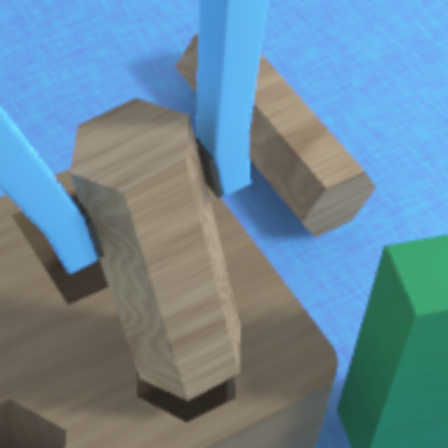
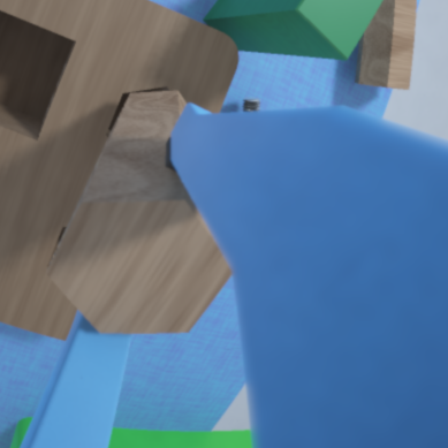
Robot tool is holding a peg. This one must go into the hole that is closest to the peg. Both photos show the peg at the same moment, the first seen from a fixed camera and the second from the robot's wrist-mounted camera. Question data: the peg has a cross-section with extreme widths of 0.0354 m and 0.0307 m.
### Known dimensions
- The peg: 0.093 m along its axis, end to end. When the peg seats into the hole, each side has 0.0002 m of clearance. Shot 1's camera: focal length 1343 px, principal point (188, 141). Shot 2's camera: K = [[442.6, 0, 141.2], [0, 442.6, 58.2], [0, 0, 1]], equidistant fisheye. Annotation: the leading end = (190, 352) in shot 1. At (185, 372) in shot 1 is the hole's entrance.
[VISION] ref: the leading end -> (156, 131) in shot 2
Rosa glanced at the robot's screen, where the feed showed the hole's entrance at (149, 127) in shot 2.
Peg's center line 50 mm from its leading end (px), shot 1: (160, 248)
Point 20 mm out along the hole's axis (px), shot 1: (189, 337)
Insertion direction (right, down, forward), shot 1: [-0.06, 0.66, 0.75]
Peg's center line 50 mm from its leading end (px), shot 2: (150, 184)
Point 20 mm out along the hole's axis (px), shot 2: (160, 138)
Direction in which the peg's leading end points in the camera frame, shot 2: [0.07, -0.13, 0.99]
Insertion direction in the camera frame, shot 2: [-0.17, -0.05, 0.98]
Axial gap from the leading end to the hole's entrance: 11.1 mm
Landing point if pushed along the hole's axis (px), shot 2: (150, 125)
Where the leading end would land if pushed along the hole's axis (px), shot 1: (188, 371)
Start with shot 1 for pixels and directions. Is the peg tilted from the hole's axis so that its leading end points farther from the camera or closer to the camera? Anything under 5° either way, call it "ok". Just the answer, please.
ok
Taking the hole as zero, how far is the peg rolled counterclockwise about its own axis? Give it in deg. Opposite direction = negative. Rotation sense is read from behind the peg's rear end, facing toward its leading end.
-4
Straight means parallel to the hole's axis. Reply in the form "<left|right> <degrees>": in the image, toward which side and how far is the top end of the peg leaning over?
left 14
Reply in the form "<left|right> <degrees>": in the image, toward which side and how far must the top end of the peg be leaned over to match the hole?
right 14
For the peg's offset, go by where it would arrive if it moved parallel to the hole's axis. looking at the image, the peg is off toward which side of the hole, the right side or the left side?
the right side
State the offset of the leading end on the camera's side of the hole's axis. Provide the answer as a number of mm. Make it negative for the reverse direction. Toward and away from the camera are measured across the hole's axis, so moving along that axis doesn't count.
-0.5
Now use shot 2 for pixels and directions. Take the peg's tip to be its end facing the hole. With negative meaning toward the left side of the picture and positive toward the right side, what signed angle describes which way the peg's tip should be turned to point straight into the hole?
-14°
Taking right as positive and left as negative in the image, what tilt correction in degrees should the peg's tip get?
-14°
